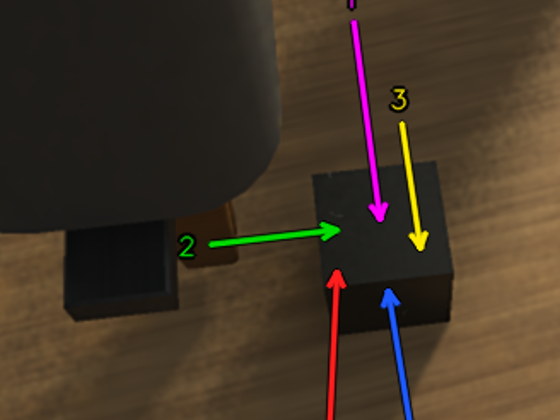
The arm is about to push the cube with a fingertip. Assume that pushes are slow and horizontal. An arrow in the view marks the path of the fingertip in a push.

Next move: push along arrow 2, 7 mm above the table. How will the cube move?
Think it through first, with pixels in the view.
The push goes from [211, 244] to [336, 229].
In the view, it goes mostly right.
The center of mass is at [383, 250]. Projected to the push's height, it's at [384, 263].
The push's line passes above the center of mass.
Pushing right, above the center of mass, turns it clockwise.
Answer: It slides, and turns clockwise by about 10° (seen from above).
